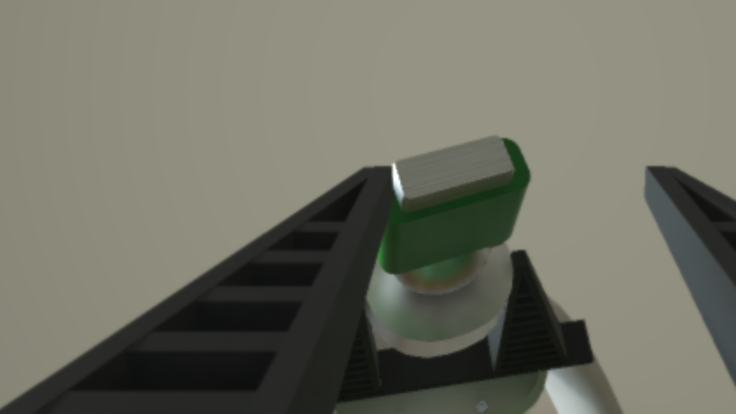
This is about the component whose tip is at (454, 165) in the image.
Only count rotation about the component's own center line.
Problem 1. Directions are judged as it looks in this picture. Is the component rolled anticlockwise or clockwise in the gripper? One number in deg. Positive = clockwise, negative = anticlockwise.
-10.9
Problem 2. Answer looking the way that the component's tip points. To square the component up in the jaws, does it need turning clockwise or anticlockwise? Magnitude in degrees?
anticlockwise, 10.9°
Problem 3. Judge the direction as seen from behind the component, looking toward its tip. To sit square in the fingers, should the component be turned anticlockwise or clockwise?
anticlockwise
